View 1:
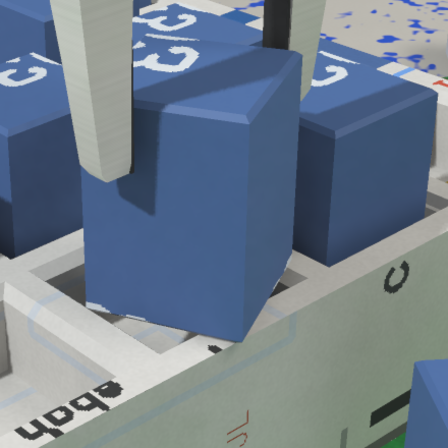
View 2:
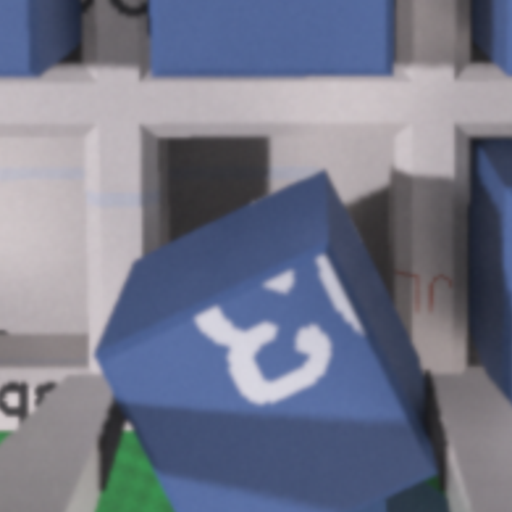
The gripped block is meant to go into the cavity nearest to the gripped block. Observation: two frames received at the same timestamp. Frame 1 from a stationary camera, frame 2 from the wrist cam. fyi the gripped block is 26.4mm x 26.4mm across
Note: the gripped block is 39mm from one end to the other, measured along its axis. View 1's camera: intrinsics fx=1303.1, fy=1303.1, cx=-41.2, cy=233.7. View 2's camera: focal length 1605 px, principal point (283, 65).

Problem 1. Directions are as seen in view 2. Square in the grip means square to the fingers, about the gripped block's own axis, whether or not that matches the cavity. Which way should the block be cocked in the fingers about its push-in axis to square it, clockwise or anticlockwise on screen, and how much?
clockwise, 26°
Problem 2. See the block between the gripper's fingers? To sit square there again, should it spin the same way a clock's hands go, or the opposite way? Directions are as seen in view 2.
It should spin the same way as a clock's hands, by 26°.
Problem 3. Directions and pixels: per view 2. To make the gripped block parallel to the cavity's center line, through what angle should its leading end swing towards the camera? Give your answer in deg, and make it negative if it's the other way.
0
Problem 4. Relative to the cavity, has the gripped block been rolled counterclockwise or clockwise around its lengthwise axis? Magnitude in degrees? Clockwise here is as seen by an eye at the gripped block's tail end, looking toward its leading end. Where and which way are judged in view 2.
counterclockwise, 26°
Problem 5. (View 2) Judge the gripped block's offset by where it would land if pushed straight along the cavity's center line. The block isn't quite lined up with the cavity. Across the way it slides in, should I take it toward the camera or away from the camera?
toward
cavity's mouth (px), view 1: (165, 274)
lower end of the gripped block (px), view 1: (190, 287)
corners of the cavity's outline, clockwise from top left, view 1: (44, 271), (169, 215), (291, 277), (160, 344)
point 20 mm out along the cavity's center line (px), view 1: (165, 170)
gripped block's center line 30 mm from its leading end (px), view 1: (192, 126)
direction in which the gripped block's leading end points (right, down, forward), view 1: [0.08, 0.86, 0.50]
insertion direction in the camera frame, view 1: [0.08, 0.87, 0.50]
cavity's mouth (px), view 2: (276, 257)
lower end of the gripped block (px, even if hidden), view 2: (276, 306)
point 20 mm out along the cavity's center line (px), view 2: (274, 301)
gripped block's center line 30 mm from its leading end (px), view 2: (270, 385)
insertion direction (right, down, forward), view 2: [0.01, -0.13, 0.99]
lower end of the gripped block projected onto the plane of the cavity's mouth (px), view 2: (276, 305)
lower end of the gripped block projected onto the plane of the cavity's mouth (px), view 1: (190, 288)
